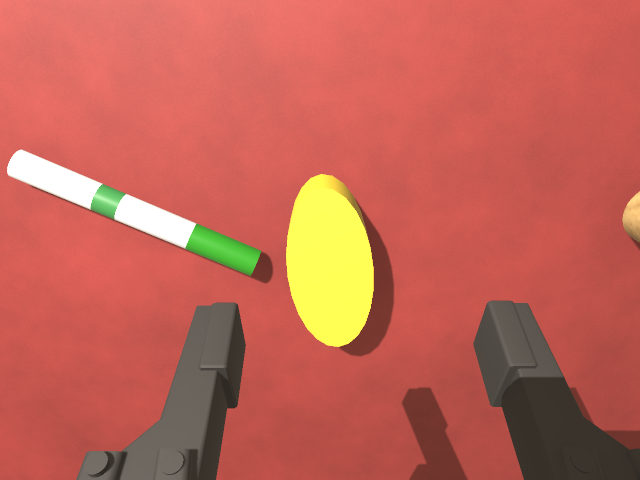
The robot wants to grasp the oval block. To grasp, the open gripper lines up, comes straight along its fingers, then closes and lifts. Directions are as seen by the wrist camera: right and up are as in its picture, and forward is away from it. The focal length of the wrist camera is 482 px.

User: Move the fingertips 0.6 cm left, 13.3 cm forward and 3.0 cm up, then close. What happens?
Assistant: It's held firmly, and lifts cleanly.
